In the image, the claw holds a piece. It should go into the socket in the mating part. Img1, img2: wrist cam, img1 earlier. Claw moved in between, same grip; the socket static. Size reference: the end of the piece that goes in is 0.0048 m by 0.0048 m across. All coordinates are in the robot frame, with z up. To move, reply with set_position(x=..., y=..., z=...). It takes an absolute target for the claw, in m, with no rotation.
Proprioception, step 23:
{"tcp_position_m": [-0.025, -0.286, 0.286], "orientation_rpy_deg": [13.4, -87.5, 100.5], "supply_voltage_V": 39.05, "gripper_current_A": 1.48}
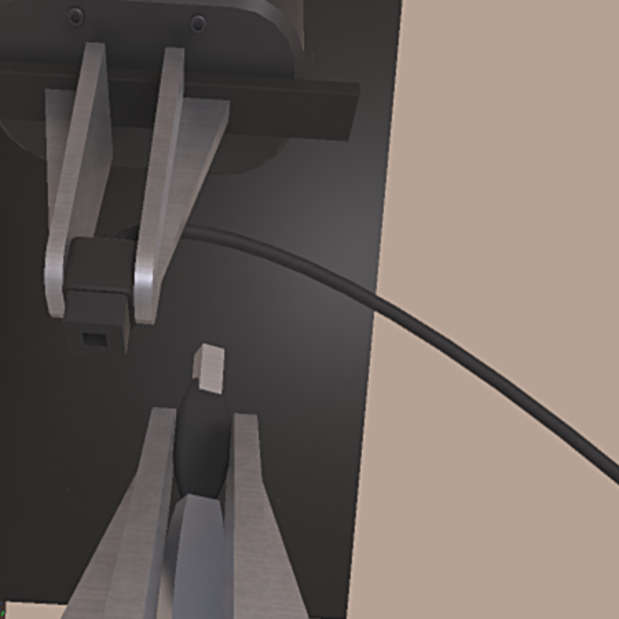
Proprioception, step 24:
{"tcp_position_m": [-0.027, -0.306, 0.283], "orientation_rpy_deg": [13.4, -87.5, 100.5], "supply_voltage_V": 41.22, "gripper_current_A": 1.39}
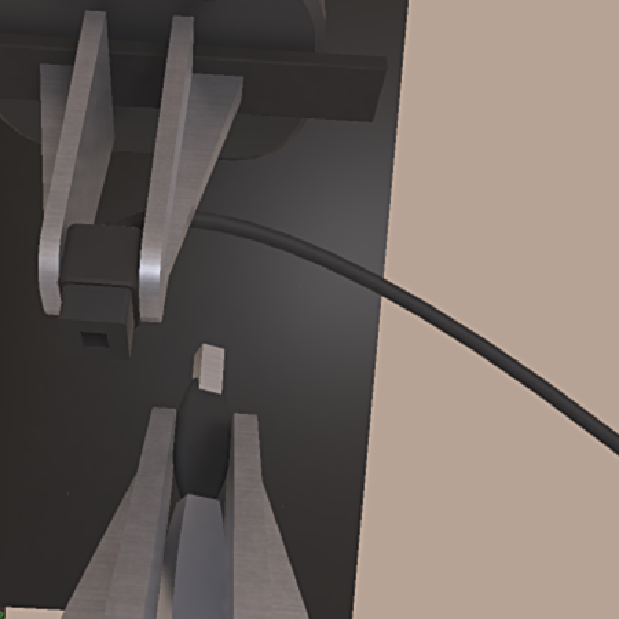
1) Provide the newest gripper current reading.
1.39 A
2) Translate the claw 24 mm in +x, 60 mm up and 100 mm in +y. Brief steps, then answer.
Now at [-0.027, -0.306, 0.283]
Move by [0.024, 0.100, 0.060]
x: -0.027 + 0.024 = -0.003
y: -0.306 + 0.100 = -0.206
z: 0.283 + 0.060 = 0.343
Final answer: set_position(x=-0.003, y=-0.206, z=0.343)
